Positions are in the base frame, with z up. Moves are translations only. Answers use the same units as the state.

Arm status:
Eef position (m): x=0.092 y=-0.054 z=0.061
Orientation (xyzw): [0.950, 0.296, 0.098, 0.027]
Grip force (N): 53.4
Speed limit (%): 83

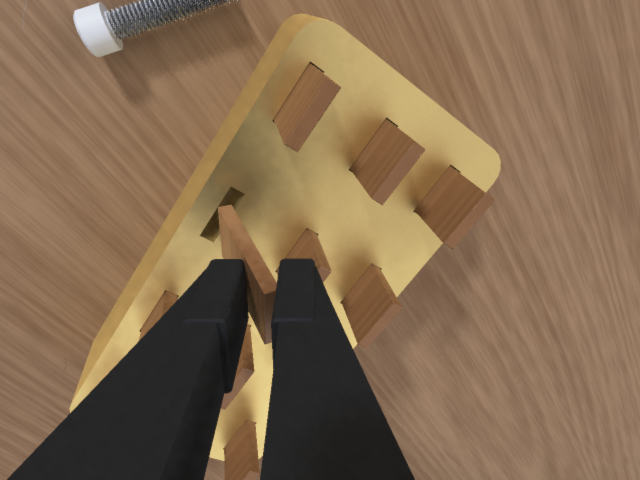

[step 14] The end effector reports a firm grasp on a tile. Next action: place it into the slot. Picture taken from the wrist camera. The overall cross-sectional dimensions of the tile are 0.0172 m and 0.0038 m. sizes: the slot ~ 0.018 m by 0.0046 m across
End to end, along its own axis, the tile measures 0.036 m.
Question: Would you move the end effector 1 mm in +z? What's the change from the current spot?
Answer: x=0.000 y=0.000 z=0.001
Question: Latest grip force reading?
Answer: 53.4 N
